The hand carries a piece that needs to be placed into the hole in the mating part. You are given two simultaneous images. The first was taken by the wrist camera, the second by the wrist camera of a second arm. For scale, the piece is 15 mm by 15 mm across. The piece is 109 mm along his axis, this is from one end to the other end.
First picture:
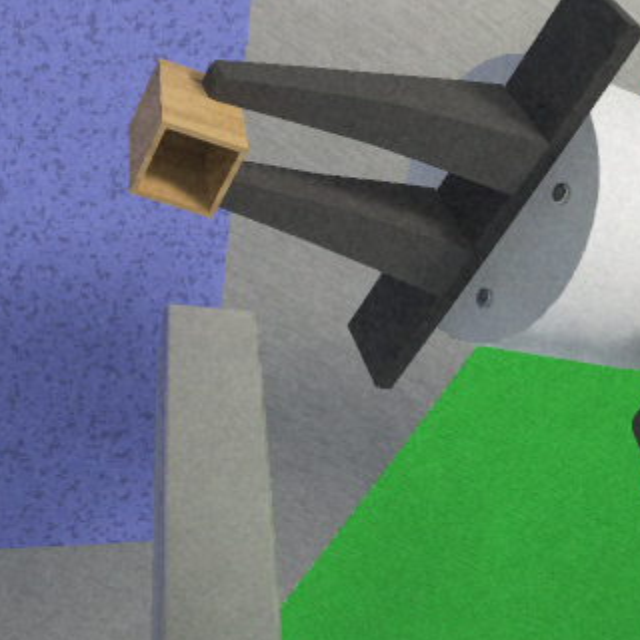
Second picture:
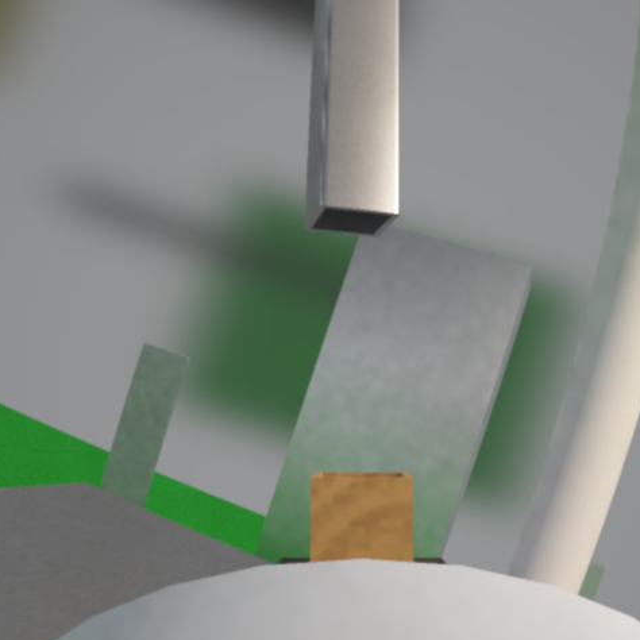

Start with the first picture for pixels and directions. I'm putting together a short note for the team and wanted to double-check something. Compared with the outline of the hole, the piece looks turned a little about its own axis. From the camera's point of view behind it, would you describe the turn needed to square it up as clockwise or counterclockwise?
Clockwise
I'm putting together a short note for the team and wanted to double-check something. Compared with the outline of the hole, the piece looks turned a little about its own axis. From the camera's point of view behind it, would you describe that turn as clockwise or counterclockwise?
Counterclockwise
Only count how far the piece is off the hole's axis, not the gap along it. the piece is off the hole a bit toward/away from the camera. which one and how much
away, 2.7 mm
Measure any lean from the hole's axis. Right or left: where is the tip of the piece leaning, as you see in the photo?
right
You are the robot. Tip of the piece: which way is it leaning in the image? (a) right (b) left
a
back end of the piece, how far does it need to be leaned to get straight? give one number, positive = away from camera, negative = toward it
+2.1°
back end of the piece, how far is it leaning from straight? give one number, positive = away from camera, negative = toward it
-2.1°
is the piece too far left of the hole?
no
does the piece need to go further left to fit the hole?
yes
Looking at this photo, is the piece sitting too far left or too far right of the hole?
It's sitting too far right.
